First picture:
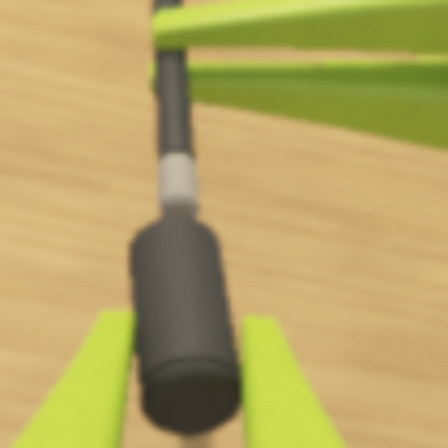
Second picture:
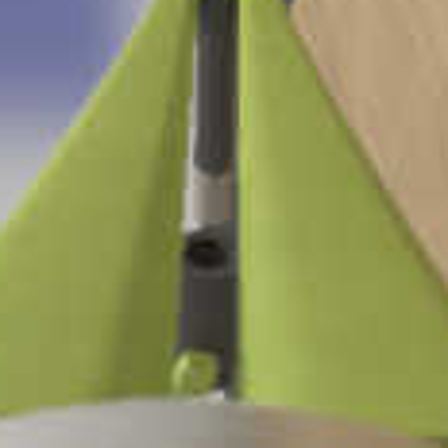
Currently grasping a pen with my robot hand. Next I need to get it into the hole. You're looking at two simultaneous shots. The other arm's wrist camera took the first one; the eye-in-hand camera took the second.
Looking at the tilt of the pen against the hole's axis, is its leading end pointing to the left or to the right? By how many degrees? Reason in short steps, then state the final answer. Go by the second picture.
Leading end at [210, 218]
30 mm back along its center line: [215, 95]
If it were straight, that would be at [214, 91]
The difference has a component of 0.3 px to the right
At about 5.49 px/mm, that's 0.3 / 5.49 = 0.1 mm
Its back end leans asin(0.1 / 30) = 0° that way
So: 0°

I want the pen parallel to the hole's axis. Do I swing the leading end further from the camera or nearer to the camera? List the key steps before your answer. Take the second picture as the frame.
Leading end at [210, 218]
30 mm back along its center line: [215, 95]
If it were straight, that would be at [214, 91]
The difference has a component of 3.9 px nearer to the camera
At about 2.97 px/mm, that's 3.9 / 2.97 = 1.3 mm
Its back end leans asin(1.3 / 30) = 2° that way, so its leading end points further from the camera
So: nearer

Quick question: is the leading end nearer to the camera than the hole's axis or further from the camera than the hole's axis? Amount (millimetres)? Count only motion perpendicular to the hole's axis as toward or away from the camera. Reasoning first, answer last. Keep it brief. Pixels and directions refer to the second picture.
The second picture: leading end at [210, 218], hole at [207, 252]
The first picture: leading end at [179, 213], hole at [174, 251]
Let g be the gap along the axis, d the offset away from the second picture's camera, and s the offset to the right in the second picture
s ≈ 0.5 mm
In the second picture it looks 6.9 mm out along the axis: 0.76 g + 0.65 d = 6.9
In the first picture it looks 1.7 mm across the axis (right is positive): -0.99 d - 0.15 s = 1.7
Solving: g = 10.6 mm, d = -1.8 mm
So: 1.8 mm nearer

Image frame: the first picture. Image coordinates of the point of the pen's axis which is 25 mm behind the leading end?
[174, 130]

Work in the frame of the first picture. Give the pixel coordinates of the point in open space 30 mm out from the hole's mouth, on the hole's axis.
[161, 145]

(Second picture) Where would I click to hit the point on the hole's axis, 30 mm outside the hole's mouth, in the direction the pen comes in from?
[211, 133]

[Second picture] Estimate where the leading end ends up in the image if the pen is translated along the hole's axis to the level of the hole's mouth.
[209, 258]

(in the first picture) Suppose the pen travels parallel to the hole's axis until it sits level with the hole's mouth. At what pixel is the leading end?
[184, 254]
